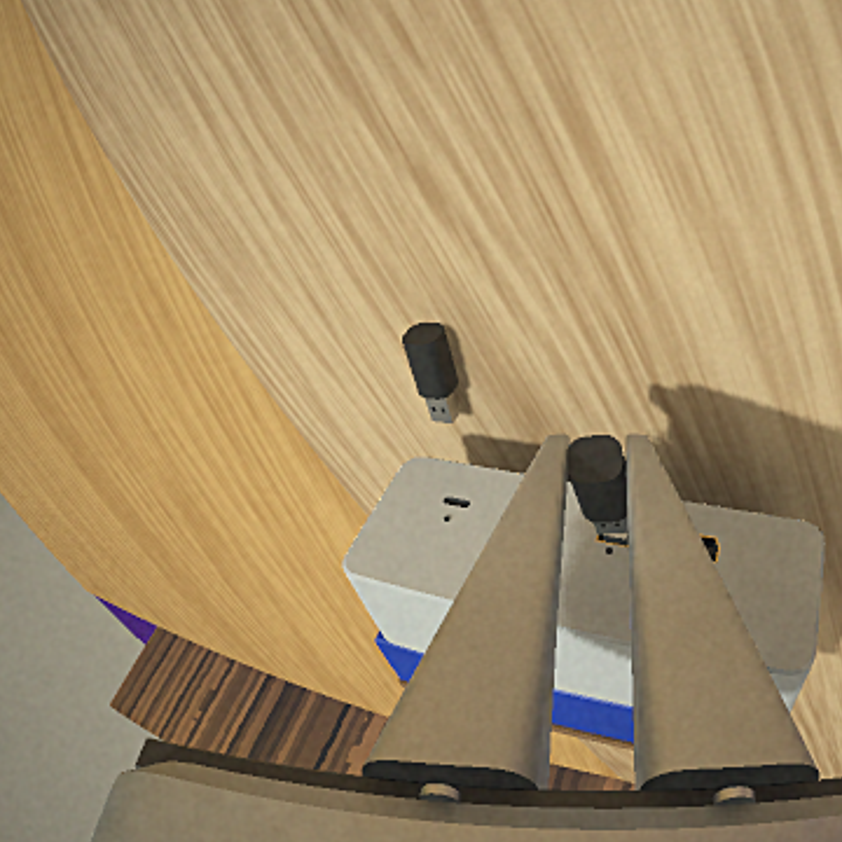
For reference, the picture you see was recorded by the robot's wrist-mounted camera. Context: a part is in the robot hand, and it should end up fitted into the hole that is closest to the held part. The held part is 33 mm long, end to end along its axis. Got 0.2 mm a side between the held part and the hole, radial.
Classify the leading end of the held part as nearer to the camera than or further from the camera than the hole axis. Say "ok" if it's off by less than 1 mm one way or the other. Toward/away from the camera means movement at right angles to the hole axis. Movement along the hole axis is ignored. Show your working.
Leading end at (612,521), hole at (615,532)
Gap along the axis ≈ 8.2 mm
Pushed straight in, it lands at (613,540)
Its miss has a component of 8.0 px nearer to the camera
Scale that way ≈ 2.86 px/mm
Offset = 8.0 / 2.86 = 2.8 mm
=> Nearer

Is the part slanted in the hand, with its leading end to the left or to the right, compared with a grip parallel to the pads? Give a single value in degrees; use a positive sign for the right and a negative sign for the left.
7

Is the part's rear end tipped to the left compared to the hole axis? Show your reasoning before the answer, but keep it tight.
Leading end at (612,521)
30 mm back along its center line: (596,466)
If it were straight, that would be at (606,437)
The difference has a component of 11.7 px to the left
At about 4.42 px/mm, that's 11.7 / 4.42 = 2.6 mm
Its rear end leans asin(2.6 / 30) = 5° that way, so its leading end points to the right
=> Yes

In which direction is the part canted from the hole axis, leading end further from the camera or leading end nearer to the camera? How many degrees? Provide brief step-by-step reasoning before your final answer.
If it were straight, the part would be seen about 40° from end-on
It's seen about 25° from end-on
Its rear end leans 40 - 25 = 15° nearer to the camera, so its leading end points further from the camera
=> 15 degrees further
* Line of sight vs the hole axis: 39 degrees
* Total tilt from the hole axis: 16 degrees
